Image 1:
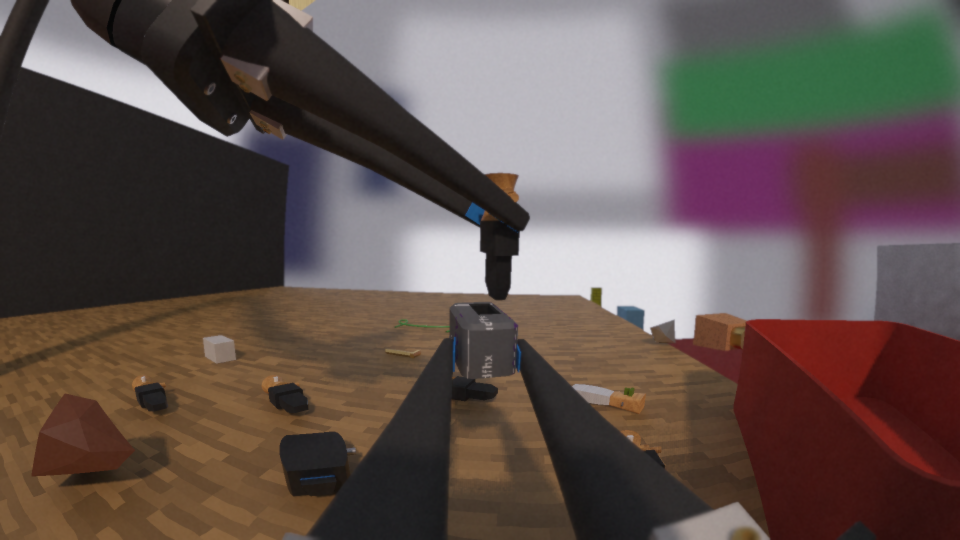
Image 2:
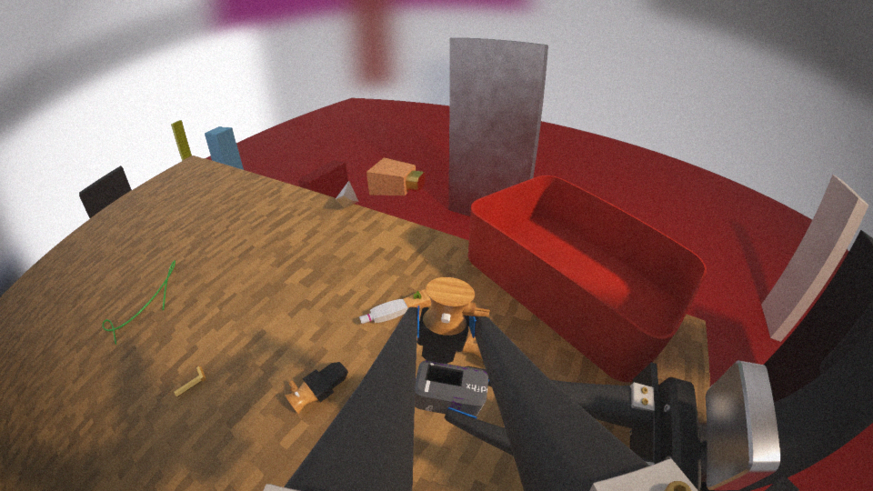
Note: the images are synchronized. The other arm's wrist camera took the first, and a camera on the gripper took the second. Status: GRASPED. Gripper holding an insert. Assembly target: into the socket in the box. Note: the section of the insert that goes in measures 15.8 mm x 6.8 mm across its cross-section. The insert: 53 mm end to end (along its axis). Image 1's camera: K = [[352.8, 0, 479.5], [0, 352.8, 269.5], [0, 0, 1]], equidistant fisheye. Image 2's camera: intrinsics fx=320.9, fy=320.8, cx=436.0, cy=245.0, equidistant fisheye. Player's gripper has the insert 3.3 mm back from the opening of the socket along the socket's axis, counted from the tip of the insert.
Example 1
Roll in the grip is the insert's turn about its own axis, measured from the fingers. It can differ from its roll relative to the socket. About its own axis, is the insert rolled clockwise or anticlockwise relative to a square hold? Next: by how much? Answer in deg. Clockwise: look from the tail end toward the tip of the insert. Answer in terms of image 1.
9° clockwise
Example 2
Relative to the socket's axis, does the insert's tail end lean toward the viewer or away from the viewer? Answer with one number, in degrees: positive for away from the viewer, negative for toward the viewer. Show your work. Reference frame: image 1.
If it were straight, the insert would be seen about 78° from end-on
It's seen about 78° from end-on
Its tail end leans 78 - 78 = 0°
So: 0
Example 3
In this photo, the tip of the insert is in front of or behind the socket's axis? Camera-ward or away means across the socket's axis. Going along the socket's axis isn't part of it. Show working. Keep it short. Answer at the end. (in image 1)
Image 1: tip at [496, 297], socket at [484, 308]
Image 2: tip at [437, 358], socket at [444, 375]
Let g be the gap along the axis, d the offset away from image 1's camera, and s the offset to the right in image 1
s ≈ 5.3 mm
In image 1 it looks 4.9 mm out along the axis: 0.97 g + 0.24 d = 4.9
In image 2 it looks -5.9 mm across the axis (right is positive): -0.98 d + 0.21 s = -5.9
Solving: g = 3.3 mm, d = 7.2 mm
So: behind
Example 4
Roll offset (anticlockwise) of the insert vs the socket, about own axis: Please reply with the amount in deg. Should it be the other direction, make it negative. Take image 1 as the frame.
2
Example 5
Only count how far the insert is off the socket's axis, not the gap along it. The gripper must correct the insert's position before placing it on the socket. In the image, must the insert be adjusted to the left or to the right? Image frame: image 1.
To the left
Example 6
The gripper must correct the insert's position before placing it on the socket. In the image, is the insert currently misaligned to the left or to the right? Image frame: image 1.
To the right
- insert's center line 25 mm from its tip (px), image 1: [498, 240]
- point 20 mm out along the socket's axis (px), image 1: [485, 261]
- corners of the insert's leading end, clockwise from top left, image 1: [488, 295], [497, 295], [505, 300], [495, 300]
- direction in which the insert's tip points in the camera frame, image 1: [-0.03, 0.99, 0.14]
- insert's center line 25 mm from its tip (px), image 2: [442, 331]
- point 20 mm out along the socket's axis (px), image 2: [449, 356]
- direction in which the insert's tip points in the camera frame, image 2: [-0.10, 0.77, 0.63]
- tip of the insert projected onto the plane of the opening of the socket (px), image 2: [436, 361]
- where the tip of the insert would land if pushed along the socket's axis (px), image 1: [496, 305]
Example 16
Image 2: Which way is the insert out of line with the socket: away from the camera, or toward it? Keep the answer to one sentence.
It is out of line away from the camera.
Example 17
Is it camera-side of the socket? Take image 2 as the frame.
No.
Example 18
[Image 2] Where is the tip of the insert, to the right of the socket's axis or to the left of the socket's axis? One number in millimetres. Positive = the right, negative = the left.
-5.7
